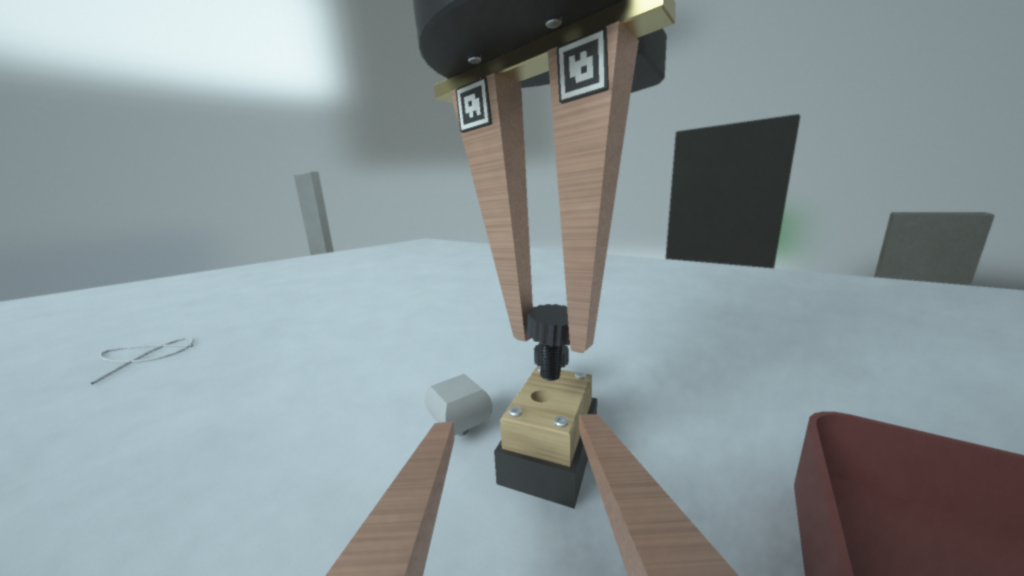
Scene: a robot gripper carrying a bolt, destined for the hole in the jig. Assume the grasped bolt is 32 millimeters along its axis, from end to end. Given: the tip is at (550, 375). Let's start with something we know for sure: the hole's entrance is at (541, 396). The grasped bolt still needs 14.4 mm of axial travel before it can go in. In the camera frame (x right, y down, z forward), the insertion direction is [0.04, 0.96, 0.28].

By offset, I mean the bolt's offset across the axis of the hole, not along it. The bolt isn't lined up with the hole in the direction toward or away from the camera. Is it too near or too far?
Too near
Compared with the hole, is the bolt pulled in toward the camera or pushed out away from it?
Pulled in
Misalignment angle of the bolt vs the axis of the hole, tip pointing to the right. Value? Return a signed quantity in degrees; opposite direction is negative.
-4
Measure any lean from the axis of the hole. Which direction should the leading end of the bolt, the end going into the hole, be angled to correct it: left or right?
right
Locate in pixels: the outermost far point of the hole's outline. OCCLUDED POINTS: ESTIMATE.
(541, 390)
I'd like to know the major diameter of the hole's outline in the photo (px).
21
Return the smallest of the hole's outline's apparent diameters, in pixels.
12
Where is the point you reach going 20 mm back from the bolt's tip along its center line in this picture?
(552, 338)
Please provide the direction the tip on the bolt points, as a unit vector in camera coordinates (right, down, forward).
[-0.03, 0.94, 0.34]
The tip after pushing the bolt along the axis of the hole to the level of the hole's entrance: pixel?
(550, 401)
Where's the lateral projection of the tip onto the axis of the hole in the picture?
(540, 370)
